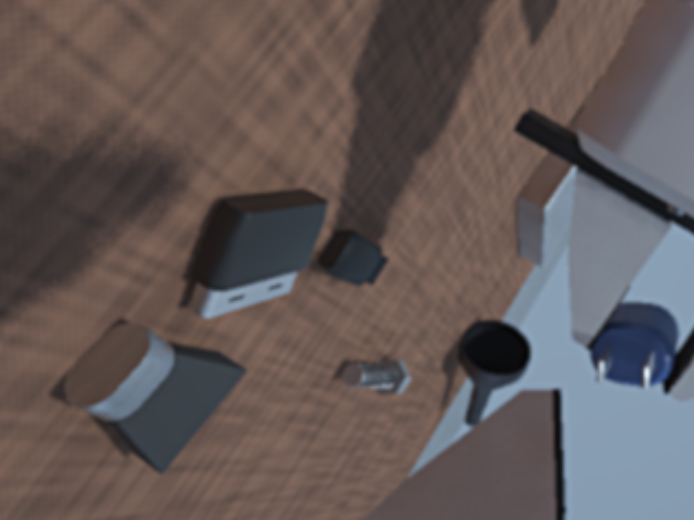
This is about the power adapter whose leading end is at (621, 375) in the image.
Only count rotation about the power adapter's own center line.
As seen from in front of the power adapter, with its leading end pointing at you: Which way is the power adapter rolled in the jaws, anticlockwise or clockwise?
anticlockwise

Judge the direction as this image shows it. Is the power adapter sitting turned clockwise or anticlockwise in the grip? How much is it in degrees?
28.7° anticlockwise
